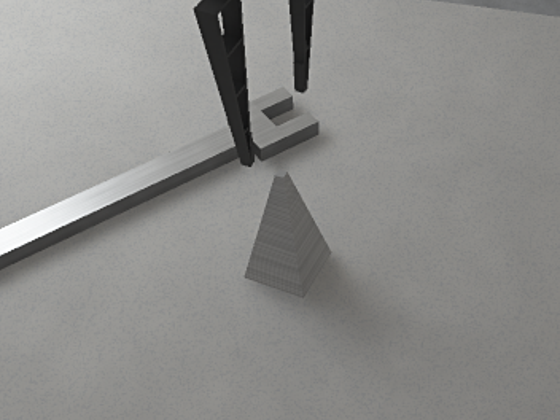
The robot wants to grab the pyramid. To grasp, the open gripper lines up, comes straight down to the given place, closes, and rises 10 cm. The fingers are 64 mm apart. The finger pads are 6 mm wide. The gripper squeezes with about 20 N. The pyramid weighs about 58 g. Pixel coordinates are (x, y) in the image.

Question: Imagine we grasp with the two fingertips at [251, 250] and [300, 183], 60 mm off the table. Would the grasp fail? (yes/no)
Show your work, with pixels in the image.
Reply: Way in: clear.
The fingers overlap it by 26 mm from their tips.
Width at the pads: 17 mm
Once gripped, the pads press on it about 15° from head-on.
Weight: about 58 g
Center of mass: [286, 240], 2 mm horizontally from the middle of where it's gripped
The pads can hold that.
Answer: no
